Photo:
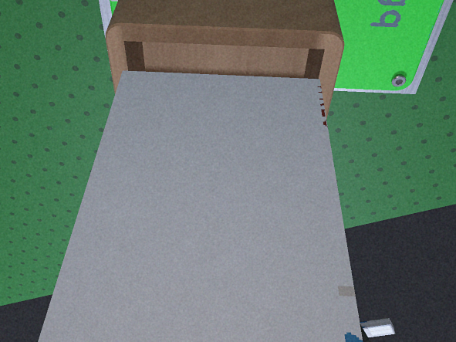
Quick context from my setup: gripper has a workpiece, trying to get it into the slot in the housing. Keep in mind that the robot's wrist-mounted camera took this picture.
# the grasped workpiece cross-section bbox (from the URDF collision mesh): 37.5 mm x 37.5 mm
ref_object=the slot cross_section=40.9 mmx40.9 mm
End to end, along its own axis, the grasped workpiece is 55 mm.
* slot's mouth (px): (221, 120)
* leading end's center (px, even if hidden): (218, 142)
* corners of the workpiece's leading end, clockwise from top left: (126, 71), (315, 79), (290, 199), (144, 191)
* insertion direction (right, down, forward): [0.06, -0.72, 0.69]
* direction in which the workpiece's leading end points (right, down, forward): [0.06, -0.72, 0.69]
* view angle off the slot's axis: 41.8 degrees
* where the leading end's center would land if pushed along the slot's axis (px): (220, 115)
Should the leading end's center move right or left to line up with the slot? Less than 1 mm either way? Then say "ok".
ok
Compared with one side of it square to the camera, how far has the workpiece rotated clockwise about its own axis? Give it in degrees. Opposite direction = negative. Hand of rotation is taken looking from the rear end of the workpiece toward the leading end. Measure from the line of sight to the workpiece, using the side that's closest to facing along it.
-1.5
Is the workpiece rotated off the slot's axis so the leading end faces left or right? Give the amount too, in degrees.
0.0 degrees
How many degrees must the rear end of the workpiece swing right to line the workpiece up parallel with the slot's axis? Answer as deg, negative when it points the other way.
0.0
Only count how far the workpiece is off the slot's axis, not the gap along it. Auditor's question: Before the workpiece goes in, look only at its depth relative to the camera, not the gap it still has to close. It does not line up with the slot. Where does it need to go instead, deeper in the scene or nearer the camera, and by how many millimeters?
Deeper in the scene, 1.4 mm
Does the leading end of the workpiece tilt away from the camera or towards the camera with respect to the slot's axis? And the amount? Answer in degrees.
0.0 degrees
